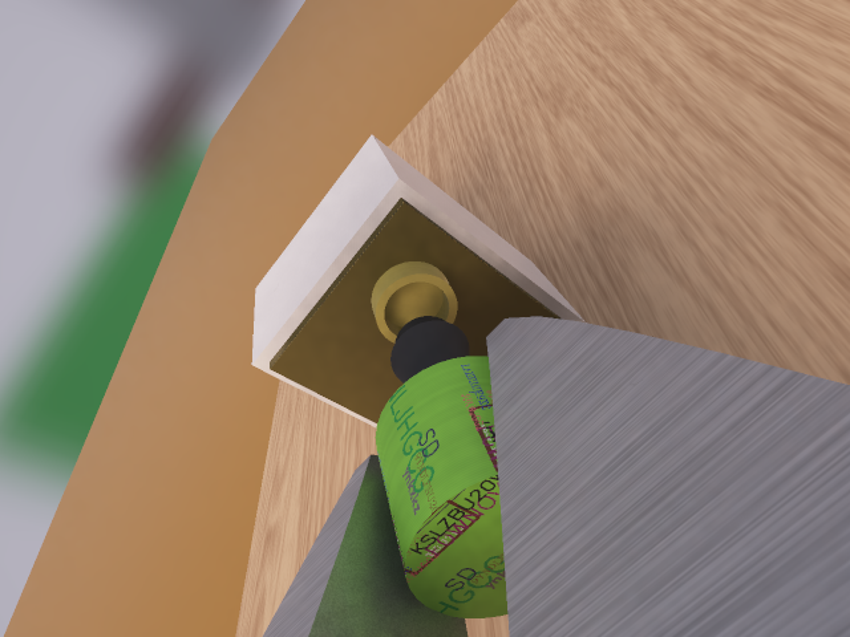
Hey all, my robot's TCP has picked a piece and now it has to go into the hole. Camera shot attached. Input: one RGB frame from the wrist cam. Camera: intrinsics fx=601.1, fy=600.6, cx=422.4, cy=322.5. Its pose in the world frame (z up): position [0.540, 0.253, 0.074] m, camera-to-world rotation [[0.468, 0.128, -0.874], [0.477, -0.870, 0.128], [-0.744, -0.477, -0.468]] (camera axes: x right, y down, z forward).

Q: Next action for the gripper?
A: Shift the piece 1.0 mm to the right and 2.4 mm toward the viewer. Then slide it straight in.
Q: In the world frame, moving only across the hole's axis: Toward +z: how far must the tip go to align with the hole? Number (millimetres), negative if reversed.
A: +1.6
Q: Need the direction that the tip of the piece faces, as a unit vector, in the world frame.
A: [-0.90, 0.44, 0.01]
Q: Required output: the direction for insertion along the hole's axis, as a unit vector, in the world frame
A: [-0.90, 0.44, 0.00]
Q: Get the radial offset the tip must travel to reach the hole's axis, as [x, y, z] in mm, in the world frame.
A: [0.9, 1.9, 1.6]
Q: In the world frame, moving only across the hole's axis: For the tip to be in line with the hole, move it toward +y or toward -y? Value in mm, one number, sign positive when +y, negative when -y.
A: +1.9
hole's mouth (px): (417, 311)
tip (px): (424, 341)
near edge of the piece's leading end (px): (414, 318)
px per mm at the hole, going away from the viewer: 3.9
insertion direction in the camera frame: [-0.21, -0.49, 0.84]
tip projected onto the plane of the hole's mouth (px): (416, 322)
